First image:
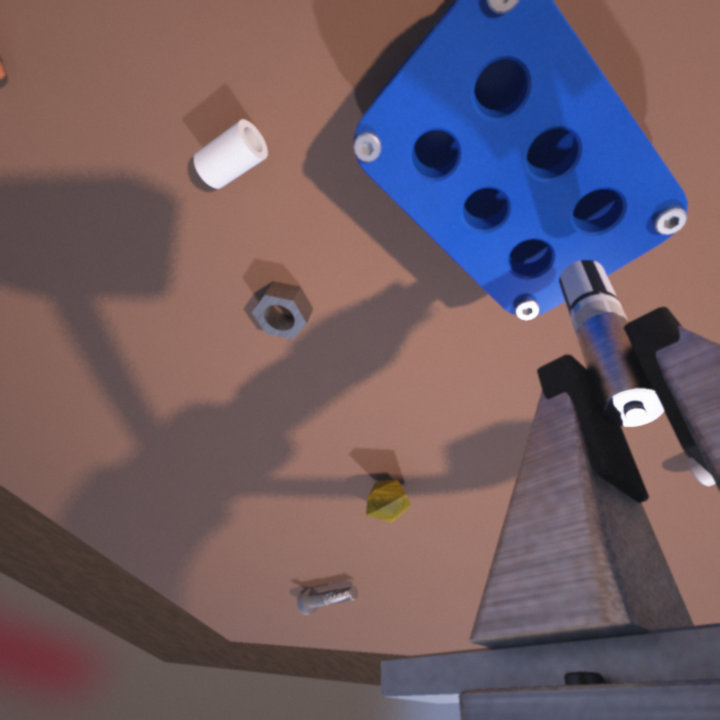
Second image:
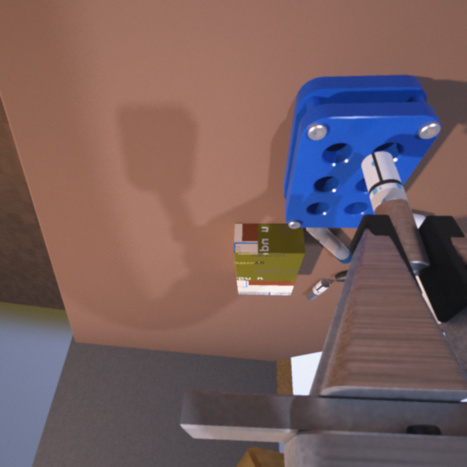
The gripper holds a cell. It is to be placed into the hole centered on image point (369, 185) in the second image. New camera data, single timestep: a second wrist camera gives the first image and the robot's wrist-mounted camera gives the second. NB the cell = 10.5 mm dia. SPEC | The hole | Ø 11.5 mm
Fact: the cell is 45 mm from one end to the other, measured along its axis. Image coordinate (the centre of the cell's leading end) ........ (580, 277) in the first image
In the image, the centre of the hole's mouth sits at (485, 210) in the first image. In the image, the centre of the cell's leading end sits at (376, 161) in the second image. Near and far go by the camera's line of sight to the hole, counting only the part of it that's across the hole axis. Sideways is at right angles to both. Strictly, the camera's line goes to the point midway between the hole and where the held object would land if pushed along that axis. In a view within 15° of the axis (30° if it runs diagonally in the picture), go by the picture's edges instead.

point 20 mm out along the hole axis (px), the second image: (379, 221)
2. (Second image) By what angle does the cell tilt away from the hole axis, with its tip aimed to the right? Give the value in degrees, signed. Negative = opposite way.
-1
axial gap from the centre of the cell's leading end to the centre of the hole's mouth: 10.6 mm
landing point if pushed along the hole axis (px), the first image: (573, 256)
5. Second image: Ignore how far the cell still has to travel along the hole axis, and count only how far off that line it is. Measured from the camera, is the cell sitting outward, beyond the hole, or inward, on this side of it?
Inward
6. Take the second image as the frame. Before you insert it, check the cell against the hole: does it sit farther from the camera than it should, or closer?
Closer
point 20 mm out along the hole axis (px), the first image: (487, 246)
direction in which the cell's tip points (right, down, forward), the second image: [0.05, -0.84, 0.54]
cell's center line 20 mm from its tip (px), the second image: (389, 204)
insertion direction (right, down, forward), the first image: [0.17, -0.65, 0.74]
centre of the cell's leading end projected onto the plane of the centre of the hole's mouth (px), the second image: (370, 141)
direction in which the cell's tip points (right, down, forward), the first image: [0.14, -0.67, 0.73]
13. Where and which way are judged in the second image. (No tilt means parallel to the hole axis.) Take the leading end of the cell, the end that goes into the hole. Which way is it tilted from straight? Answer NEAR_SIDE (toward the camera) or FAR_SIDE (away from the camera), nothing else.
FAR_SIDE
